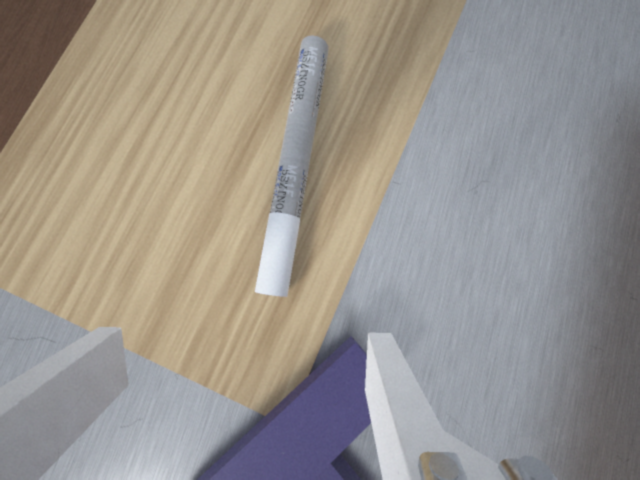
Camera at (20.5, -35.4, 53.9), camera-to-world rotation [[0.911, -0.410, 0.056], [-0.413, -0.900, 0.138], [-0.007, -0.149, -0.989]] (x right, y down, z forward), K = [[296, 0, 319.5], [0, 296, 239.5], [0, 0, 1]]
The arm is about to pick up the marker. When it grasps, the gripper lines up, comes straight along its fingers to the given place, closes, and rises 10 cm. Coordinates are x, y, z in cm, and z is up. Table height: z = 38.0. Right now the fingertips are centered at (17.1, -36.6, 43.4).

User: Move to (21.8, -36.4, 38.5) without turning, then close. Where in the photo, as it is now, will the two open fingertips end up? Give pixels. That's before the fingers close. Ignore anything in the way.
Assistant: (273, 292) and (433, 295)

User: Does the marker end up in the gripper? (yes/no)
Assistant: no

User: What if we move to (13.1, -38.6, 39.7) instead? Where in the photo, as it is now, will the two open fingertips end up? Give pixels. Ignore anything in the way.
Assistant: (108, 420) and (292, 424)
